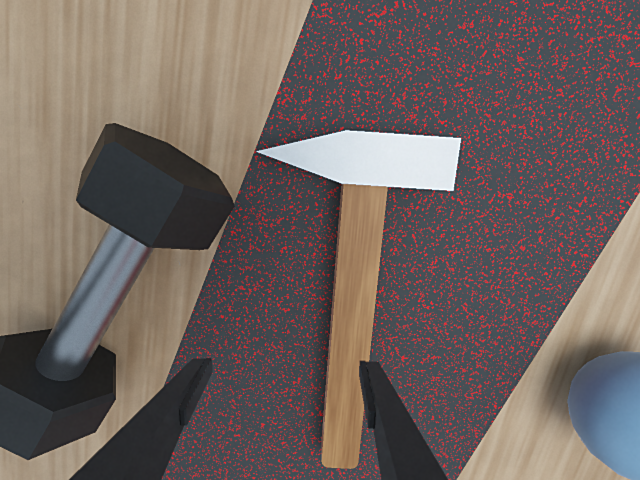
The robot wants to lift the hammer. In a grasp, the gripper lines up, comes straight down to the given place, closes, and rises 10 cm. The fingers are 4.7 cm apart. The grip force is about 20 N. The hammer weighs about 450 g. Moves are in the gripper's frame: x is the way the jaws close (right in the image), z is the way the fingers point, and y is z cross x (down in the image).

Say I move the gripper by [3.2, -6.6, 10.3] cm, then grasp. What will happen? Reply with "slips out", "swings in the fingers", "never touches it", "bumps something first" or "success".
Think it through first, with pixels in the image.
Open fingertips: [318, 152] and [405, 153]
Their height above the table: 0.7 cm
Way in: a finger hits the hammer at [413, 158].
Answer: bumps something first

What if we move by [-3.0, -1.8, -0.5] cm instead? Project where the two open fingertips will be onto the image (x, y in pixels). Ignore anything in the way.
[103, 318] and [261, 320]
